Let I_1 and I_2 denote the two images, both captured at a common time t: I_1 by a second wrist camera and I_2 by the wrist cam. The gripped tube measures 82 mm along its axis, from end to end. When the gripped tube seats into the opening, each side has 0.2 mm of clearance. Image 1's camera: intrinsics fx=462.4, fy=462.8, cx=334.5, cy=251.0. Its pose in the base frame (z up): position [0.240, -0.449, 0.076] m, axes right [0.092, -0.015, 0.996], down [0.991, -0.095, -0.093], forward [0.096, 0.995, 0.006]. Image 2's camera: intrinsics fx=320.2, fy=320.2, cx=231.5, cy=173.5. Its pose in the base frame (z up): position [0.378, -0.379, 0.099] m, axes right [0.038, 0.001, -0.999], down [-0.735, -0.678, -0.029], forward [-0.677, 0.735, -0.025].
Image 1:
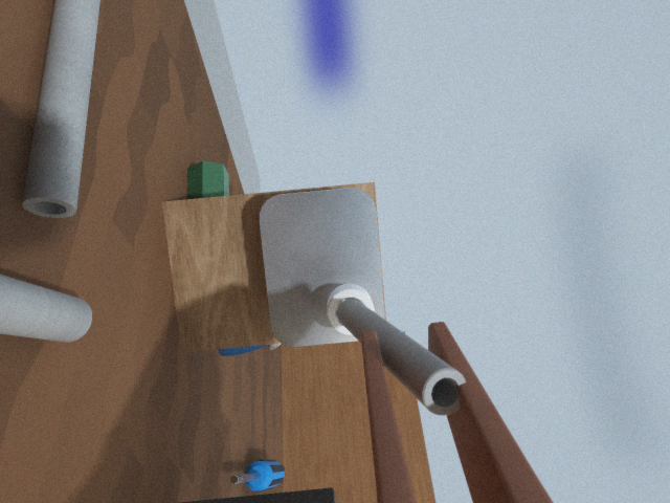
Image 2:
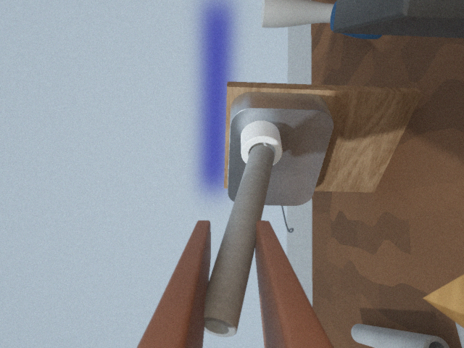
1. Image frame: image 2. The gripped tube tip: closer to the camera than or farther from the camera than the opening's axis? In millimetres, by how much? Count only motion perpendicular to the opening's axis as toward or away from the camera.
0.0 mm
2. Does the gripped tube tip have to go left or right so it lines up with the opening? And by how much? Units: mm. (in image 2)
0.1 mm left
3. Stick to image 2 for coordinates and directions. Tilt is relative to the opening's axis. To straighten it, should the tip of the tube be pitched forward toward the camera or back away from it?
The tip should be pitched forward toward the camera.
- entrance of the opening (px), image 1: [350, 312]
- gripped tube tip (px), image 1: [350, 312]
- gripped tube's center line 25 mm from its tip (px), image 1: [370, 329]
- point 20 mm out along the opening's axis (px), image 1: [353, 324]
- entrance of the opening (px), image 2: [261, 153]
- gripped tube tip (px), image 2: [262, 155]
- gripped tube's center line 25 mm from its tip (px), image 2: [252, 191]
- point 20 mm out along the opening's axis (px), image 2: [265, 183]
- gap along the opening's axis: 1.5 mm
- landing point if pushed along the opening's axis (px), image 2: [262, 153]
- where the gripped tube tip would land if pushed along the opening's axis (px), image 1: [350, 312]
